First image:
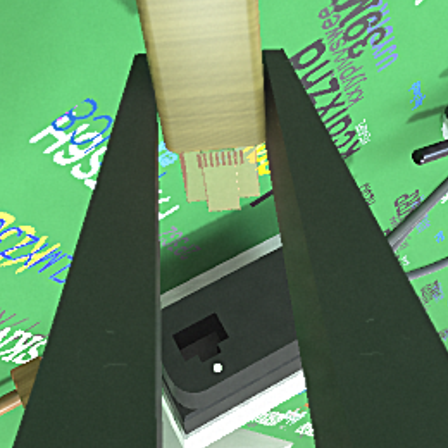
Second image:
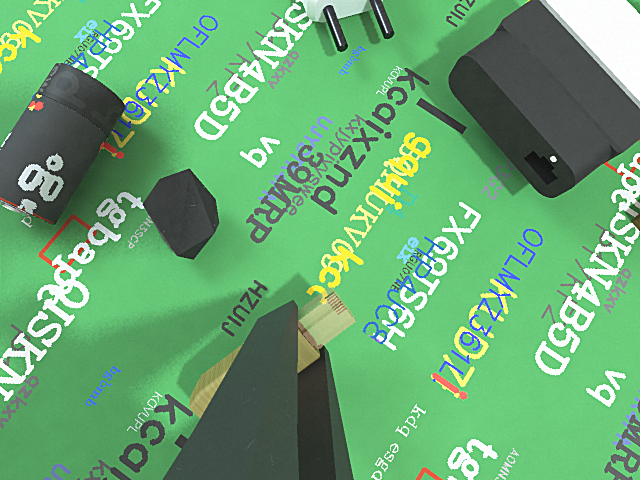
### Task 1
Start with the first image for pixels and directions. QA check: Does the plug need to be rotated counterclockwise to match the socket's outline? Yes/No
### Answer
Yes
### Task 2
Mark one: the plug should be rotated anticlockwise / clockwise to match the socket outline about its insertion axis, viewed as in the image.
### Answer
anticlockwise
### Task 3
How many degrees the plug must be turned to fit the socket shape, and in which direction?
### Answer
25° counterclockwise
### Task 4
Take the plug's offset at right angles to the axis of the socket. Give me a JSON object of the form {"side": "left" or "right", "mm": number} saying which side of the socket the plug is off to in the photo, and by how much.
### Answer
{"side": "right", "mm": 5}
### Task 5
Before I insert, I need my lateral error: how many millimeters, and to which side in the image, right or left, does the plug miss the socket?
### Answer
5 mm, right
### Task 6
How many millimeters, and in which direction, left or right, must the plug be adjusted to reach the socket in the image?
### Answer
5 mm, left
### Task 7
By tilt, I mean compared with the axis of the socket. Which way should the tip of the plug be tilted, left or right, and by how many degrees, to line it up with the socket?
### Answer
Left, 5 degrees
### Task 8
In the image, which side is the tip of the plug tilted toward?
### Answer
Right
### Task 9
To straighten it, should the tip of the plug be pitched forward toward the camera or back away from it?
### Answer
The tip should be pitched back away from the camera.
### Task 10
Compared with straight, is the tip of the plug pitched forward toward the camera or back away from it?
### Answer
The tip is pitched forward toward the camera.
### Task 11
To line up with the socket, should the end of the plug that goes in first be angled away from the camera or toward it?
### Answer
away
